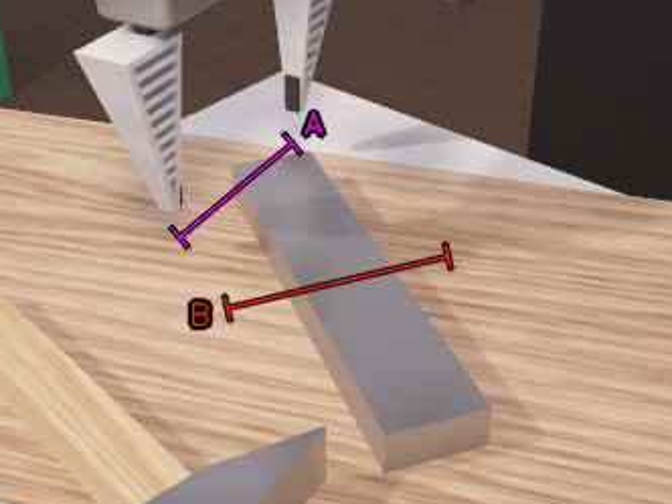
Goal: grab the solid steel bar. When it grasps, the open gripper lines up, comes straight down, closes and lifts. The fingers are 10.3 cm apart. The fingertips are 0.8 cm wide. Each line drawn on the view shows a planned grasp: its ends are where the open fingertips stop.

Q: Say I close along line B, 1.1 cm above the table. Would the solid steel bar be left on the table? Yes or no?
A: No
